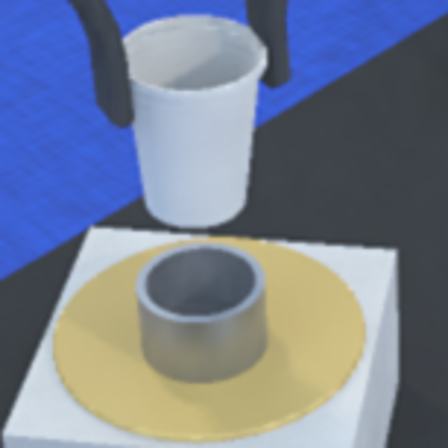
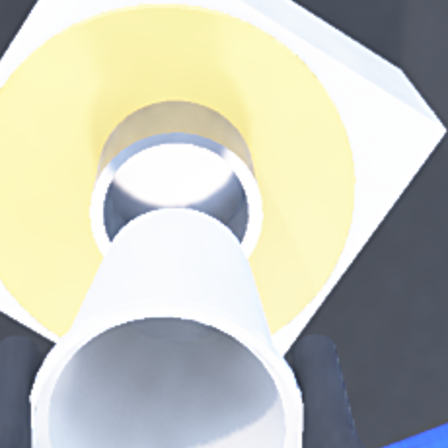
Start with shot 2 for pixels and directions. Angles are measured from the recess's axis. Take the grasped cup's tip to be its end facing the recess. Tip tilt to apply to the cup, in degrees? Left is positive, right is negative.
+2.1°
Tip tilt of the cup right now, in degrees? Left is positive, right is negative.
-2.1°
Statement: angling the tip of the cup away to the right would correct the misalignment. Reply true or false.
false
